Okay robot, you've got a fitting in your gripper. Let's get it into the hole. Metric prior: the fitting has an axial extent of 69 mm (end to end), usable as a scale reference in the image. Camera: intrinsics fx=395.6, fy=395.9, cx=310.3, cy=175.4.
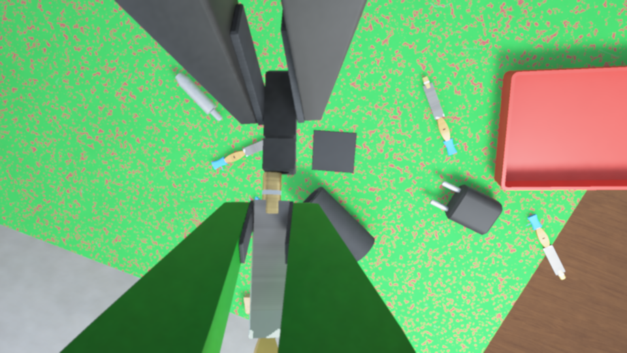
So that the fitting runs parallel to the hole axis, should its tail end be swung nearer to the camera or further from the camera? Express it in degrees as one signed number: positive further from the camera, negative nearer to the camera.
0
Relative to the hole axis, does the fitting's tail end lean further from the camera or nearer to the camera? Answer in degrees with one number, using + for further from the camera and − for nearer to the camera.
0
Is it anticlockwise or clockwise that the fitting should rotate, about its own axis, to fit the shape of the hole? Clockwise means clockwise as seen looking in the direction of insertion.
Anticlockwise
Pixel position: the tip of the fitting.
[272, 173]
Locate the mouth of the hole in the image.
[279, 172]
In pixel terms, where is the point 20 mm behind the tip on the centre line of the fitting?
[269, 262]
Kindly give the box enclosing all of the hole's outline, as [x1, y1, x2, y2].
[269, 171, 289, 174]
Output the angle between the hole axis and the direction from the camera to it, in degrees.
80
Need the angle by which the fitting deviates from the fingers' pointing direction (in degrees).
52
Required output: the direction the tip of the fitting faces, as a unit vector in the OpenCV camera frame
[0.01, -0.99, 0.17]
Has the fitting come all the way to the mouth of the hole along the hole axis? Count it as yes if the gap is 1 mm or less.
Yes
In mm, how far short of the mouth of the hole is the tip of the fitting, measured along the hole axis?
0.1 mm
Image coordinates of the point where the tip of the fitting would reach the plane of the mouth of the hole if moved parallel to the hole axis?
[272, 172]
